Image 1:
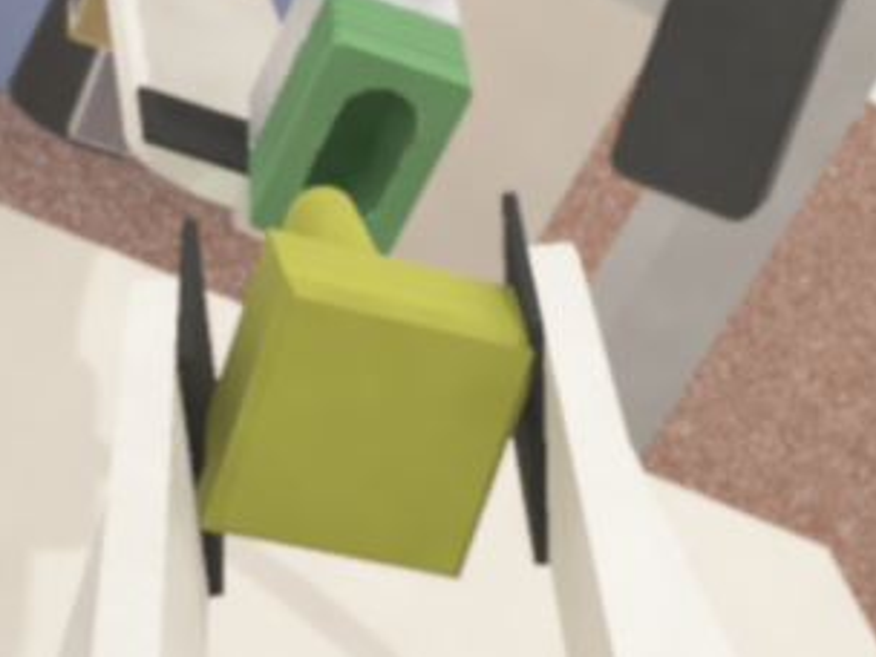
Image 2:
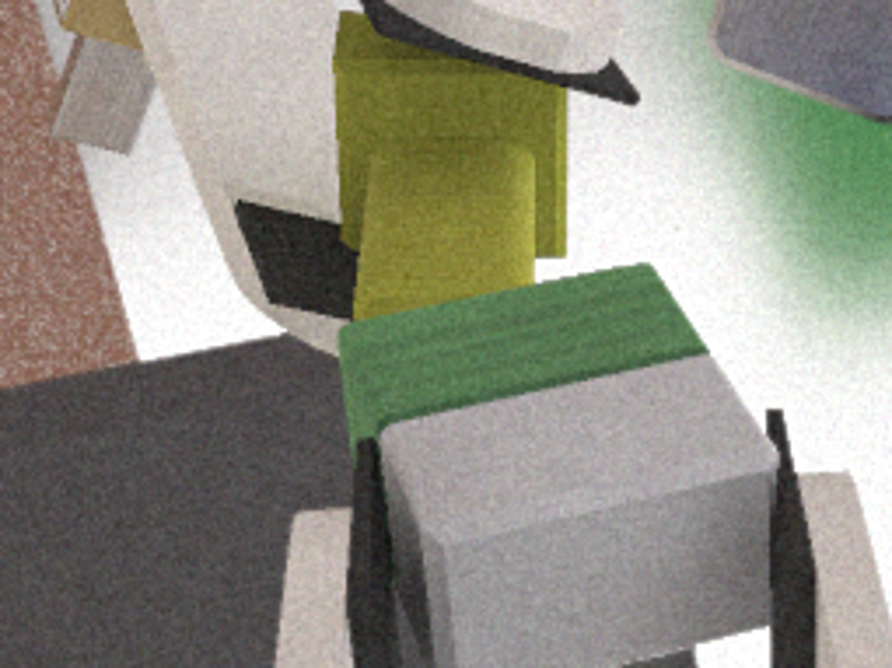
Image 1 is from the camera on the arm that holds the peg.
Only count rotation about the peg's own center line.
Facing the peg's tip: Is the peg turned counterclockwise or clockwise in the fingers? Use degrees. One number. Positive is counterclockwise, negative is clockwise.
+22

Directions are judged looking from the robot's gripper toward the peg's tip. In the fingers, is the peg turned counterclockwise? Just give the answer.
no

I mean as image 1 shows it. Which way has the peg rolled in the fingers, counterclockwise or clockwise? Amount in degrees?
22° clockwise

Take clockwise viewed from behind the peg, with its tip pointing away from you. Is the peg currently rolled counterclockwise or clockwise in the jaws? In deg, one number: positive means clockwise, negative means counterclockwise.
+22

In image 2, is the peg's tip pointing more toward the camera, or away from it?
toward
